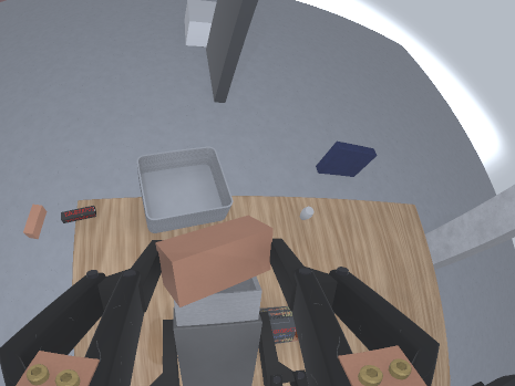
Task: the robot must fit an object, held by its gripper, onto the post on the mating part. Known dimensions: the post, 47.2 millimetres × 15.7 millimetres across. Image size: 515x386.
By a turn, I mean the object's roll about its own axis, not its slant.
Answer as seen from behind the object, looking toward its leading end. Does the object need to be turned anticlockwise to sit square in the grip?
no
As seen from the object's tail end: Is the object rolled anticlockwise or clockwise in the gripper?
anticlockwise
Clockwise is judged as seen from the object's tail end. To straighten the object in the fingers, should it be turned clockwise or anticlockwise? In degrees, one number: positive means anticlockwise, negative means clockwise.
-31
